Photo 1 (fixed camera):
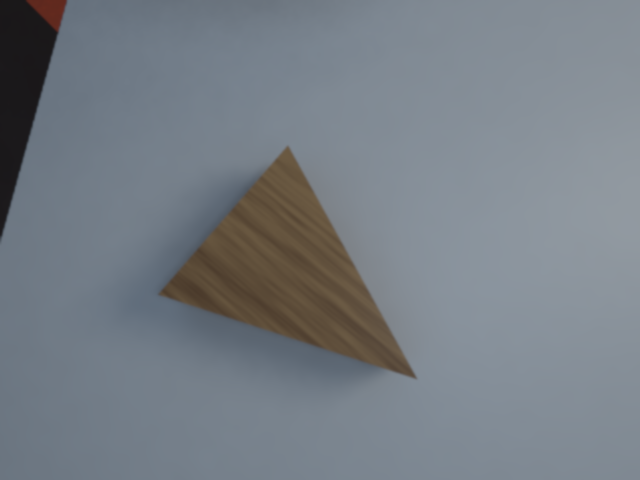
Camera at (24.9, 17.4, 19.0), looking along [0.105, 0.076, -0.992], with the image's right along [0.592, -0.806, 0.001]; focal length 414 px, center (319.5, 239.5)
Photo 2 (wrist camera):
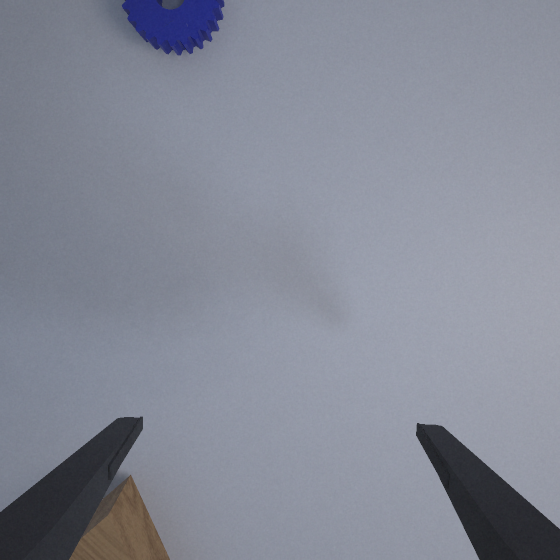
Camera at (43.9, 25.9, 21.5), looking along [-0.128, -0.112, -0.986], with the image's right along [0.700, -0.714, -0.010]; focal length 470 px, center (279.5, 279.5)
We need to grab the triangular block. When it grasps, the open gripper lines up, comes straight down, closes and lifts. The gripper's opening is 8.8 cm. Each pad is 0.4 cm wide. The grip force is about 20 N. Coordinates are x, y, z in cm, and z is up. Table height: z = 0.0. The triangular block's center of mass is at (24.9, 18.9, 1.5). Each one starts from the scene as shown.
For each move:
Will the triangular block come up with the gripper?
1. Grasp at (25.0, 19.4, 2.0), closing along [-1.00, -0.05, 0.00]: Yes.
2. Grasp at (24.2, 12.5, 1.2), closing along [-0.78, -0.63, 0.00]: No.
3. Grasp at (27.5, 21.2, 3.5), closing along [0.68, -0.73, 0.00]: No.
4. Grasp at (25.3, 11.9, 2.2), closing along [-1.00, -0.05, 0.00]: No.
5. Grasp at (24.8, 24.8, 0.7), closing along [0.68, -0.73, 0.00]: No.
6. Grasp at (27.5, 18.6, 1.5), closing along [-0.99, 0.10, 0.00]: No.
